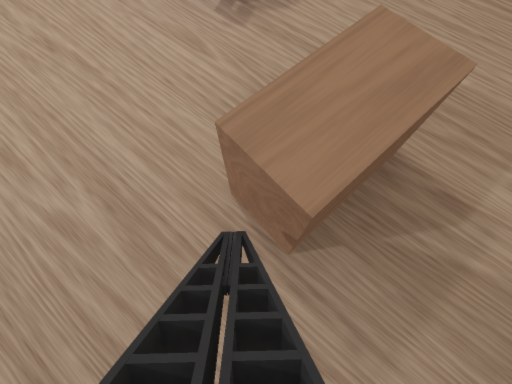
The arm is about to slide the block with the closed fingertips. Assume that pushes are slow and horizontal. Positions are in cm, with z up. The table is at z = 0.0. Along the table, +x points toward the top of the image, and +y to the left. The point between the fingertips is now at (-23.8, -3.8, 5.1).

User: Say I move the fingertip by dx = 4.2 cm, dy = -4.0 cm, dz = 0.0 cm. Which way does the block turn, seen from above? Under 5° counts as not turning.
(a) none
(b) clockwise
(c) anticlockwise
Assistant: a

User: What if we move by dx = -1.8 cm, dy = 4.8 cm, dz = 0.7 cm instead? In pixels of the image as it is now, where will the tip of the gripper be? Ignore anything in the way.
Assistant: (117, 273)

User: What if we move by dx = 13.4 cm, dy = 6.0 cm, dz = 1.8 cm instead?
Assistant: (139, 9)

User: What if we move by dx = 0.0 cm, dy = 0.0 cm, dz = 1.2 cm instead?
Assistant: (231, 229)

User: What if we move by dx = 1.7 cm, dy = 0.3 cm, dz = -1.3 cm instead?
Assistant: (230, 210)
